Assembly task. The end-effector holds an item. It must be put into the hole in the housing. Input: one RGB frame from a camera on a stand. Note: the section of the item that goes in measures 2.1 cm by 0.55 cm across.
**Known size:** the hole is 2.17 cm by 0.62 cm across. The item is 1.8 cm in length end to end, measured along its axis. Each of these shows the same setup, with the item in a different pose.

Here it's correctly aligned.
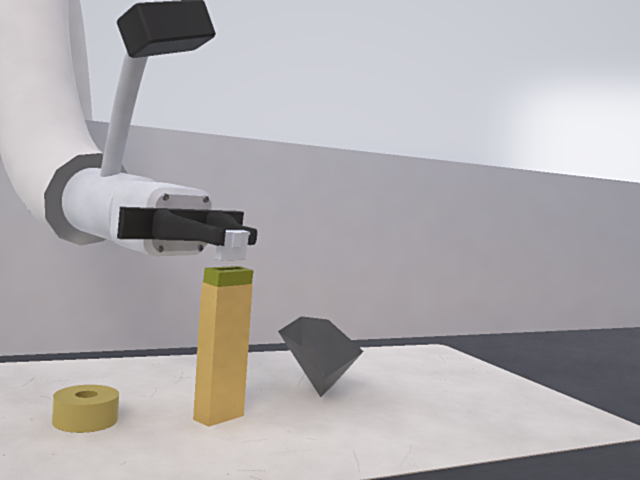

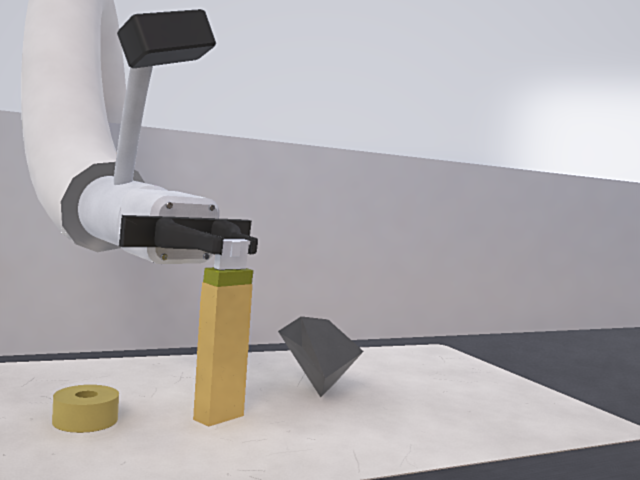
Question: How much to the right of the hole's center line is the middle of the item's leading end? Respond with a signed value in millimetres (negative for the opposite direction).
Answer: +0.3

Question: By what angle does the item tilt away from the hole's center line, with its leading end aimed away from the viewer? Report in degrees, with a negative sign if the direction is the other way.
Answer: 0

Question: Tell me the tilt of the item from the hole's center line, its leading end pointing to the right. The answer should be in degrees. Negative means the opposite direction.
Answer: 0

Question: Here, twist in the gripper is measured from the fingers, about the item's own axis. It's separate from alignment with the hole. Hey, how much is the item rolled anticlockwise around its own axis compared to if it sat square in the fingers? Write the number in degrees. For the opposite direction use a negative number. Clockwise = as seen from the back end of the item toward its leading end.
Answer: 0
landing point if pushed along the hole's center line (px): (229, 269)
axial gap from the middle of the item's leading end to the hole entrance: 0.5 mm

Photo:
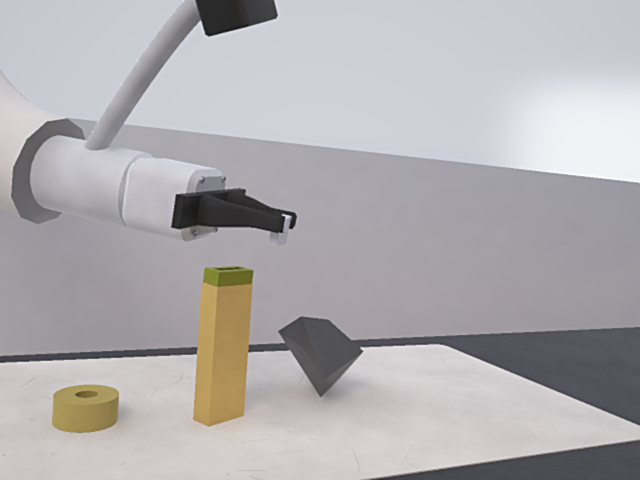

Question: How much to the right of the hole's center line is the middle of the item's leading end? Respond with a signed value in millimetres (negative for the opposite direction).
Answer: +28.1

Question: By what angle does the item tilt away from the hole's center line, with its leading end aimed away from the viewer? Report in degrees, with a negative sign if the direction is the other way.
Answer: +2

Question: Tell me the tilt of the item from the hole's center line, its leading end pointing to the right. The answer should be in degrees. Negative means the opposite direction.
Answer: -4

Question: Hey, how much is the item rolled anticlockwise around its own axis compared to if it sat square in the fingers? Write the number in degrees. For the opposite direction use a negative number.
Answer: 0
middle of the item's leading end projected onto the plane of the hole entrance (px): (273, 272)
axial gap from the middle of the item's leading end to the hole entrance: 18.7 mm

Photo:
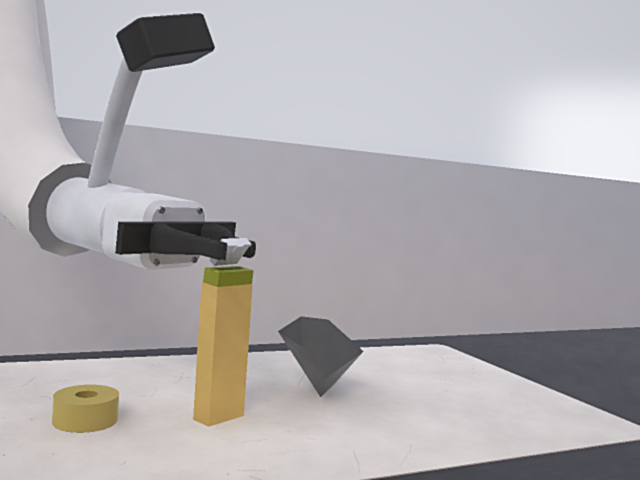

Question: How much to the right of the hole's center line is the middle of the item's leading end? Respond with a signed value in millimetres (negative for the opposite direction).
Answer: -4.5

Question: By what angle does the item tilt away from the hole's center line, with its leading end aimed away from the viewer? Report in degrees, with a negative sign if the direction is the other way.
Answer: +24

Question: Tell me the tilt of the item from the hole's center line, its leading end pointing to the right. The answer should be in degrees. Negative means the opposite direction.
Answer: -23

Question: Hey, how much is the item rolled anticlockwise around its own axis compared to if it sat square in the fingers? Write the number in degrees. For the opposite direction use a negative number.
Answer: 0
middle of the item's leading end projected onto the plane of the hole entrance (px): (222, 266)
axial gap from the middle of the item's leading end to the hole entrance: 2.8 mm

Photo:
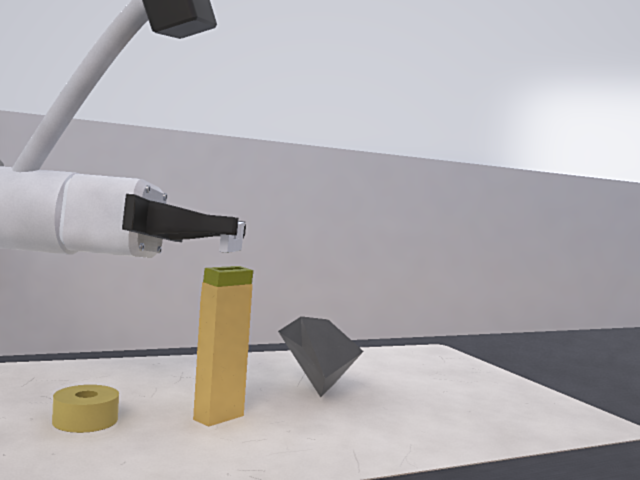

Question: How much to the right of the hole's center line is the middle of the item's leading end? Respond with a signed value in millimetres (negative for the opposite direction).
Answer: -0.7

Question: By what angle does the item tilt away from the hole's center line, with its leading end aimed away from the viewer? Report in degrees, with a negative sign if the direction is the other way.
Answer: -2

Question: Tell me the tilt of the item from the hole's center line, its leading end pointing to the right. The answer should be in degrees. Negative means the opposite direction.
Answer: 0

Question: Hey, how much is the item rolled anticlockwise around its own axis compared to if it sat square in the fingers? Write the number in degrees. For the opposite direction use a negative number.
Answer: -13
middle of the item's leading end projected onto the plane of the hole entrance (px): (228, 270)
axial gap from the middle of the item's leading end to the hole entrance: 12.0 mm

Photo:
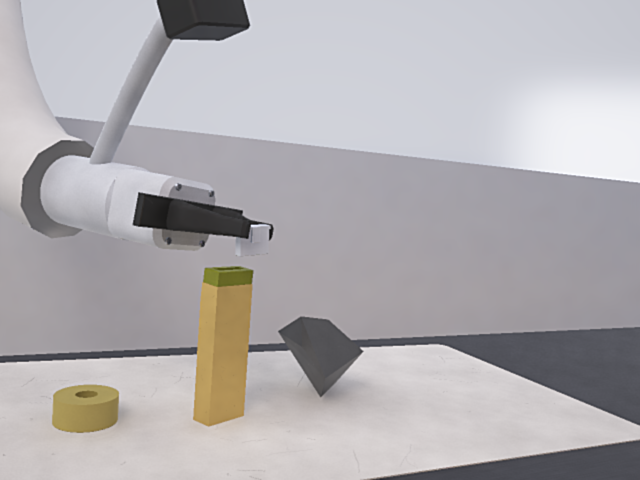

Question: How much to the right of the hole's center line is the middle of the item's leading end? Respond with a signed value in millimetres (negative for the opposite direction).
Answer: +12.9

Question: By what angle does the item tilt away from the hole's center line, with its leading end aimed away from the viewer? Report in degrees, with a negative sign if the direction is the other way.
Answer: +1

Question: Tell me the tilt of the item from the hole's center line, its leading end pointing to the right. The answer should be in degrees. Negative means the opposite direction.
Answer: +5

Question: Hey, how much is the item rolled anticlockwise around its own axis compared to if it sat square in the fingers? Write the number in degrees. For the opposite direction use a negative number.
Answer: -21
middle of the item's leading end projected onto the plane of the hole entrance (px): (249, 272)
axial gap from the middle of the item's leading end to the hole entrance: 11.7 mm

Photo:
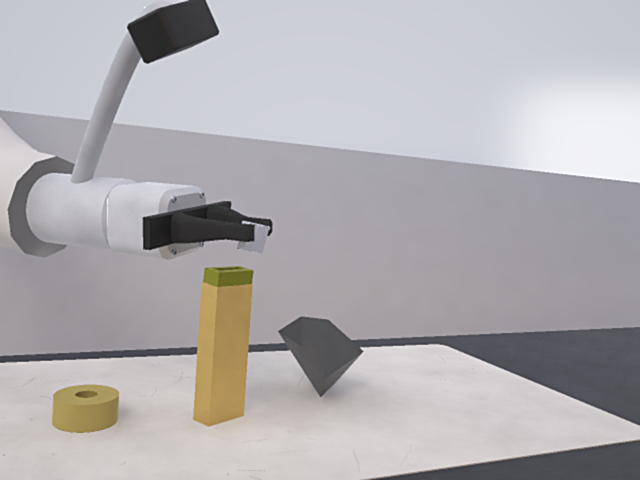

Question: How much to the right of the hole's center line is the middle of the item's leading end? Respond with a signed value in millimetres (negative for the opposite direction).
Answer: +11.5

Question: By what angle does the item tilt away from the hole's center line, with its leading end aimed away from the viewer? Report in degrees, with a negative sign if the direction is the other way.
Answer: -4

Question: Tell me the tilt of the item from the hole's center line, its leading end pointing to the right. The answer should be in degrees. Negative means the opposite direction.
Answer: -8

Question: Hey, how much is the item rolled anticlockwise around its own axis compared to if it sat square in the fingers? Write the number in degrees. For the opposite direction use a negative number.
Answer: -13
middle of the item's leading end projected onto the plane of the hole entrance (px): (247, 267)
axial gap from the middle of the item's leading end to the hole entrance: 11.1 mm

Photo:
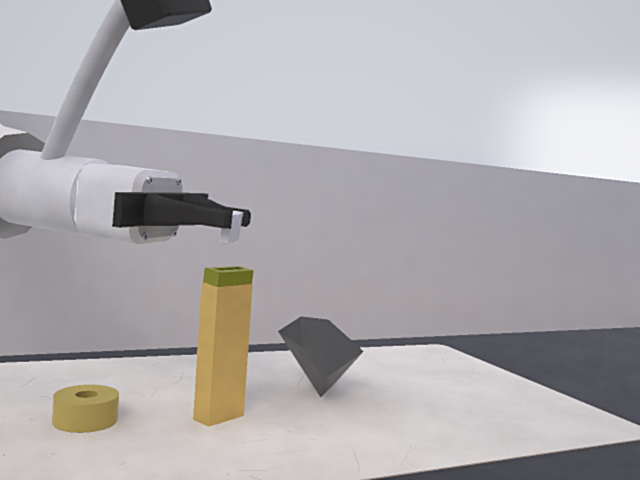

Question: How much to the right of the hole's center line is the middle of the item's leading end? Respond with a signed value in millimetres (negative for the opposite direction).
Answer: -2.1

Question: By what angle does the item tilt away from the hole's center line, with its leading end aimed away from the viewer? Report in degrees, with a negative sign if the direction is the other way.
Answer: +2

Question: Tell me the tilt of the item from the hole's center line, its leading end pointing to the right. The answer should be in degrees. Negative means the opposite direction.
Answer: -2

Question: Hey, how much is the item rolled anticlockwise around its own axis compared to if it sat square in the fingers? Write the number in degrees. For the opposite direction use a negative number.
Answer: +8
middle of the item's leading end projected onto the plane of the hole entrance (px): (226, 269)
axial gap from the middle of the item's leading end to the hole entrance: 17.9 mm
